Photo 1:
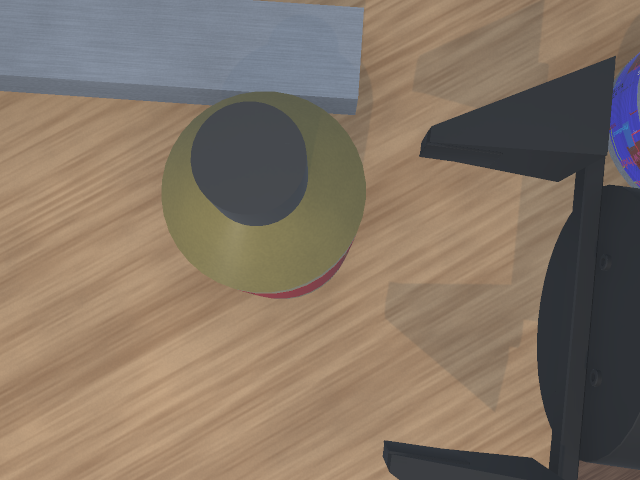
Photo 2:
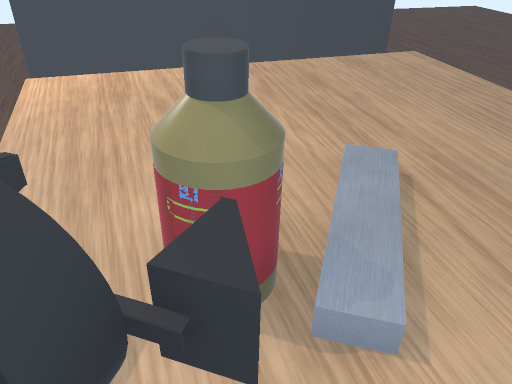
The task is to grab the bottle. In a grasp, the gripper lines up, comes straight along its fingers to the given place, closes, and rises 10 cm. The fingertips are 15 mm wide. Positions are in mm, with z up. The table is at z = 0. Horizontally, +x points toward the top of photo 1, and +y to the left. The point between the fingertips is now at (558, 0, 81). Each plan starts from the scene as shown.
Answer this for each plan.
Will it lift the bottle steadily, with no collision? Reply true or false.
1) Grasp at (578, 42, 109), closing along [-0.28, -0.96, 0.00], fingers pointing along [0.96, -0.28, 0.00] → false
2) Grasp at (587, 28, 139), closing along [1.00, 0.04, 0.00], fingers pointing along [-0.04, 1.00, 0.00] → false
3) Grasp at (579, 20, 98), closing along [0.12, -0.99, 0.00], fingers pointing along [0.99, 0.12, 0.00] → false
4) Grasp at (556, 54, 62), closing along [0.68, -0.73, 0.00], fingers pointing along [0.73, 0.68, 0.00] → false
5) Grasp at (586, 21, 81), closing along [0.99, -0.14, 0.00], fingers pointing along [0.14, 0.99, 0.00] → false
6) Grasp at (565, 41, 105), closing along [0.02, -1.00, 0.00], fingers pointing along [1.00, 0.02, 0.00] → false
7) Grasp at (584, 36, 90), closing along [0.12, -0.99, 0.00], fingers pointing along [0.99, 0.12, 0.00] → true
